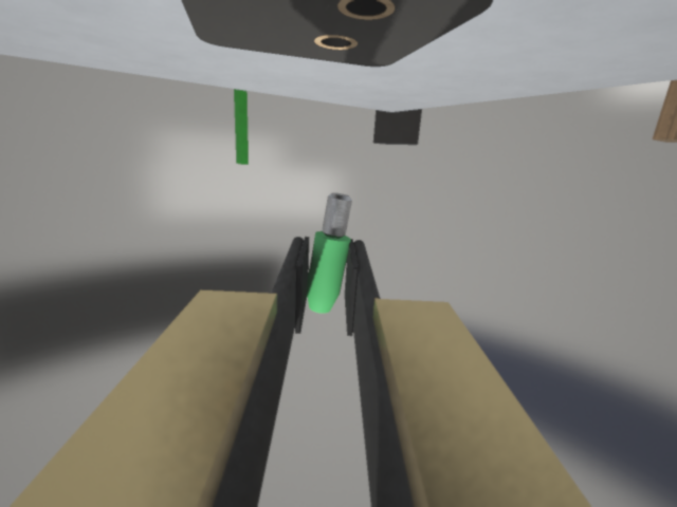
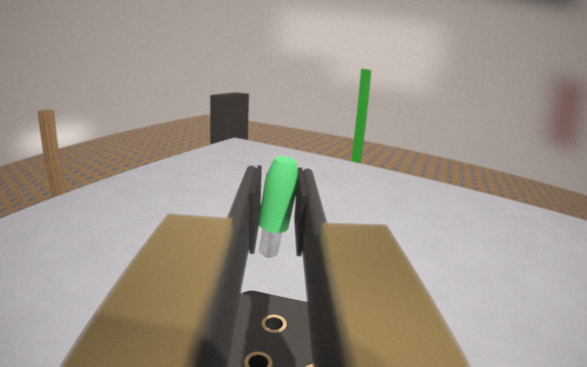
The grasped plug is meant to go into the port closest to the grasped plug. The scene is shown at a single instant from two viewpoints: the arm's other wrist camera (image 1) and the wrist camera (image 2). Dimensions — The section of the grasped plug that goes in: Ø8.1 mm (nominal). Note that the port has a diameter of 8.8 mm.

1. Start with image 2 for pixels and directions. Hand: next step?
Tilt the grasped plug's tail end 7° left, pivoting on its tip. Move the grasped plug 0.38 cm right. Then slide it straight in.
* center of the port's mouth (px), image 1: (336, 42)
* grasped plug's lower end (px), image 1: (340, 194)
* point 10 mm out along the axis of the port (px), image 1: (334, 81)
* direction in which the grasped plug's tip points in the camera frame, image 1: [0.18, -0.94, -0.28]
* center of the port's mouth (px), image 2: (274, 323)
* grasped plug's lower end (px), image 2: (268, 253)
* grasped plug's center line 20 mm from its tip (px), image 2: (275, 211)
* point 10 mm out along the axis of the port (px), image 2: (274, 309)
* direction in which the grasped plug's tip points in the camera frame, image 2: [-0.18, 0.91, 0.36]
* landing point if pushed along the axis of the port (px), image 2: (266, 322)
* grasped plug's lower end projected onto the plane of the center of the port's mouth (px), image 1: (349, 43)
